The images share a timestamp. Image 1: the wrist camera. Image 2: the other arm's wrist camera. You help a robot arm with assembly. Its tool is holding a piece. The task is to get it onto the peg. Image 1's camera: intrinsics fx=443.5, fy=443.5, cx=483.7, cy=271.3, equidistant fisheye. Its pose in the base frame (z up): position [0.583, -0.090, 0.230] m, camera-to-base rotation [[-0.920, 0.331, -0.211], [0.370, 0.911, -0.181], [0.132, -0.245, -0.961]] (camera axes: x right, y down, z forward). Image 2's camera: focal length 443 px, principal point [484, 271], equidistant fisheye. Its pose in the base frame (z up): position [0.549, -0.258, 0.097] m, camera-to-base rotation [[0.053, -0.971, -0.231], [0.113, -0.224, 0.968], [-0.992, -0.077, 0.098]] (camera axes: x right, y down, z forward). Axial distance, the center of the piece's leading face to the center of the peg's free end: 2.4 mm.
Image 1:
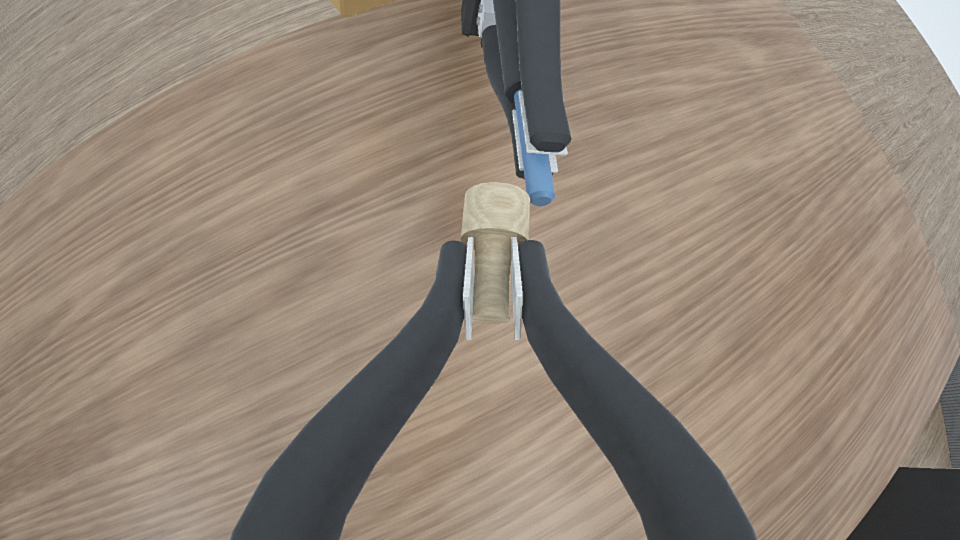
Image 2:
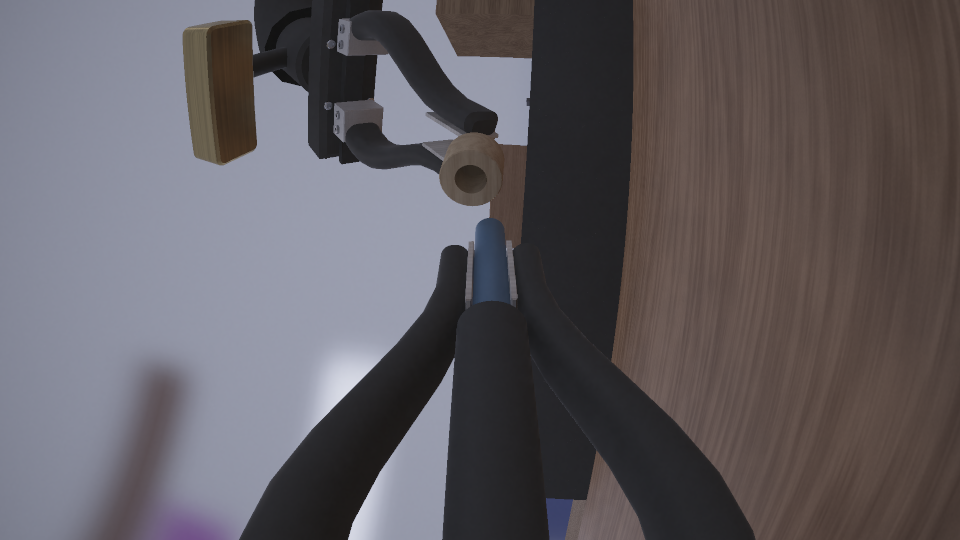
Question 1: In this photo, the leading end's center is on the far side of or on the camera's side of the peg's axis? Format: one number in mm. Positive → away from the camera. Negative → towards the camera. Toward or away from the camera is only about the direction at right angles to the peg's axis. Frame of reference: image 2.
-14.8

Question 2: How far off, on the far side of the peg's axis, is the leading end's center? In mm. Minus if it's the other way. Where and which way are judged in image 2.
-14.8

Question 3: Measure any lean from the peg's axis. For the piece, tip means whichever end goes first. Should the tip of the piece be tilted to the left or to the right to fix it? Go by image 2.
The tip should be tilted to the right.

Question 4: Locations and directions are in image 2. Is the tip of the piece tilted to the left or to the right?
The tip is tilted to the left.

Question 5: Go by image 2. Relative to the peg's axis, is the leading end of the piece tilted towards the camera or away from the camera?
away

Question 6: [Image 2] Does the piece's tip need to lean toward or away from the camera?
It needs to lean toward the camera.

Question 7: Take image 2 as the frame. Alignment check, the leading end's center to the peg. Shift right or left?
right
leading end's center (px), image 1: [497, 197]
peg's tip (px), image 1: [541, 201]
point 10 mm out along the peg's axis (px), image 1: [545, 230]
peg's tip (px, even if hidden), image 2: [489, 228]
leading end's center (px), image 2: [470, 179]
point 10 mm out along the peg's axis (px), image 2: [489, 214]
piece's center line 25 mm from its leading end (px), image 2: [477, 145]
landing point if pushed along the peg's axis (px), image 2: [470, 182]
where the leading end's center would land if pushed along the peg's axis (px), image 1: [496, 190]

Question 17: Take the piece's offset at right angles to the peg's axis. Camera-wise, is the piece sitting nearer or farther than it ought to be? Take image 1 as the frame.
nearer
